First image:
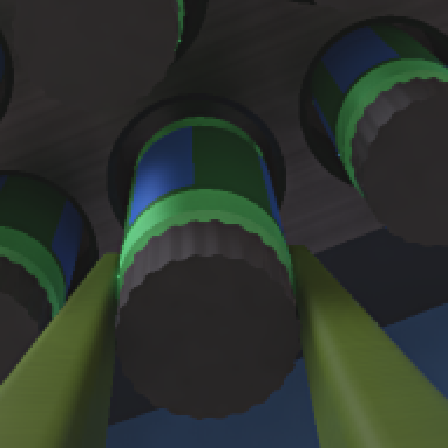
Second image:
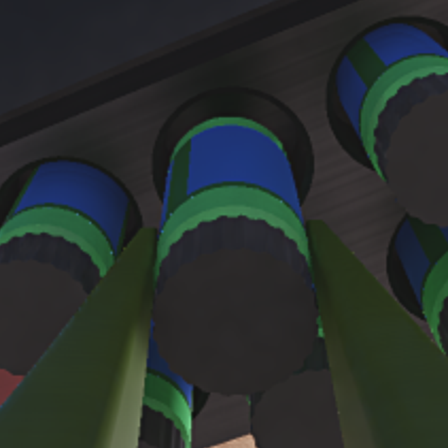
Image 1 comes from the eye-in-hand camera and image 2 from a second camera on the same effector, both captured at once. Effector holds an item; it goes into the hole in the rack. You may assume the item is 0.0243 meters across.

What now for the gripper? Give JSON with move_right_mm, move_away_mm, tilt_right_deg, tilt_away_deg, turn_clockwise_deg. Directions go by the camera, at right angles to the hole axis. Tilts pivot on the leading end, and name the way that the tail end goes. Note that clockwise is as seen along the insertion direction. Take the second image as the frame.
{"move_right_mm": 0.8, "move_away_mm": -0.8, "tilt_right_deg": 0, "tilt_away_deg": 0, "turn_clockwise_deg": 0}
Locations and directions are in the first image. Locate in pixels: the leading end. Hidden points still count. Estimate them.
(200, 178)
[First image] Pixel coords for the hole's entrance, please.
(196, 181)
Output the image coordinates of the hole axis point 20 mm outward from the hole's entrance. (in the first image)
(197, 218)
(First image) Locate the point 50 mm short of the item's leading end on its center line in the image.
(205, 291)
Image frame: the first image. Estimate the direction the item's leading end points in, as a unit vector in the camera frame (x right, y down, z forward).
[0.04, -0.29, 0.96]
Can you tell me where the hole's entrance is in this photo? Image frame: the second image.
(233, 166)
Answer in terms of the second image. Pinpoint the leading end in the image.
(229, 172)
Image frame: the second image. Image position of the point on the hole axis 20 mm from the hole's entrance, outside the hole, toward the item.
(235, 201)
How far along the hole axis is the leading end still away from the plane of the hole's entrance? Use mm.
1.4 mm
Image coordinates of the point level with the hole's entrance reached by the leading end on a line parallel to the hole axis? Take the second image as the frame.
(229, 170)
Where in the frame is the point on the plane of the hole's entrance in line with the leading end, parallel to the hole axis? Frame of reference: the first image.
(200, 176)
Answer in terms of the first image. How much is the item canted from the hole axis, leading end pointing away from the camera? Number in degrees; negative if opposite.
0.0
